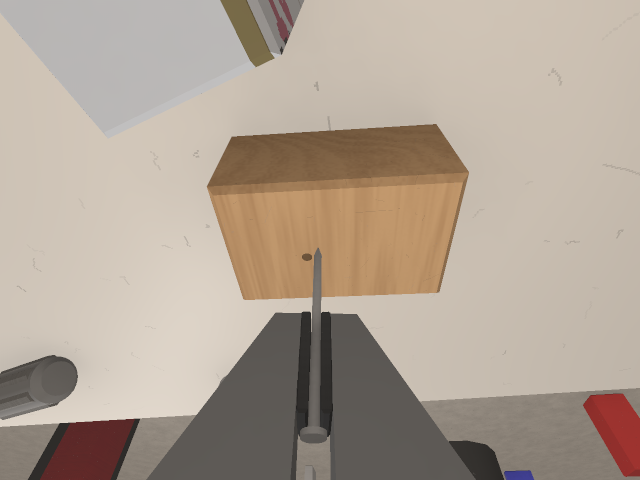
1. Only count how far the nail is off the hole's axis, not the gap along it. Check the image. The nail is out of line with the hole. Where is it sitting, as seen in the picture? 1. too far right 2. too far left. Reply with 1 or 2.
1

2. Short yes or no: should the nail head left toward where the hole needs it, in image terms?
Yes

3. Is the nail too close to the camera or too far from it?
Too close

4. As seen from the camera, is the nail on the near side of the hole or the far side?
near
